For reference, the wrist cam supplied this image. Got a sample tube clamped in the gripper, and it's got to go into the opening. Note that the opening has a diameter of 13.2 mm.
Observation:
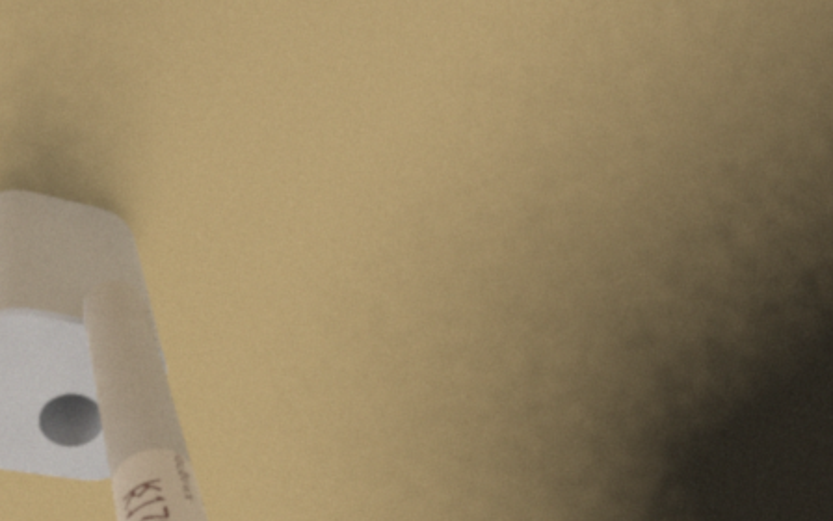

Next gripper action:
Move the sample tube 11 mm to the left and 24 mm away from the viewer. Then push it straight in.
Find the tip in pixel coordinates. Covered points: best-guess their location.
(113, 306)
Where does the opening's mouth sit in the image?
(71, 421)
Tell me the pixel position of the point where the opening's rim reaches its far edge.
(75, 446)
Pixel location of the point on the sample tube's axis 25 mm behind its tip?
(129, 377)
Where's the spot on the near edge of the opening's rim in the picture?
(67, 393)
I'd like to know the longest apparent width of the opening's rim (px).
65 px
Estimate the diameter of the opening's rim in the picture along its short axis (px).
53 px
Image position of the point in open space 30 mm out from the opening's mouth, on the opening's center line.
(80, 519)
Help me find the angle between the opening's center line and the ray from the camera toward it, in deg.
35 deg
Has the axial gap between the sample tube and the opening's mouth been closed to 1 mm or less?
yes
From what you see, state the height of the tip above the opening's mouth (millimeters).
0 mm
